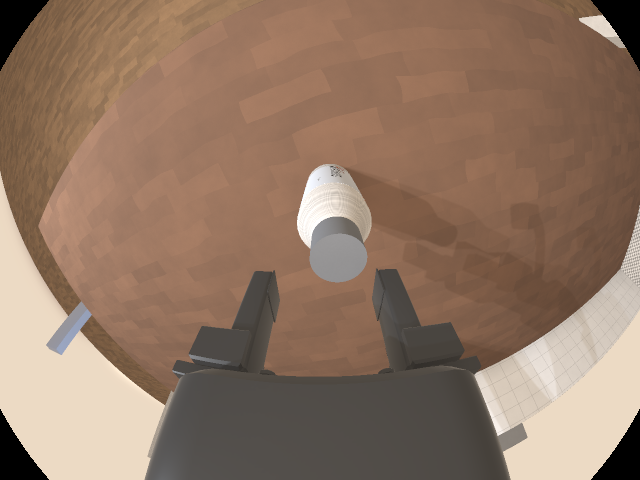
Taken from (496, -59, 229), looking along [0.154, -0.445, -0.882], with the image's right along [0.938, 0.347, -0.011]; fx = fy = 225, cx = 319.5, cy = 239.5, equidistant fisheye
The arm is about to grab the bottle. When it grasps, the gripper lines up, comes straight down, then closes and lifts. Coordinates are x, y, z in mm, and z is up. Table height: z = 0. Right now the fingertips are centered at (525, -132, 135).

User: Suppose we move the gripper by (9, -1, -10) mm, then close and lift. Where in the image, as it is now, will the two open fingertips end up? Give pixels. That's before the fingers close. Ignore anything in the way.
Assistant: (294, 281) and (382, 279)

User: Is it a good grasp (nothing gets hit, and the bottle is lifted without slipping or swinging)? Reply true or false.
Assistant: false
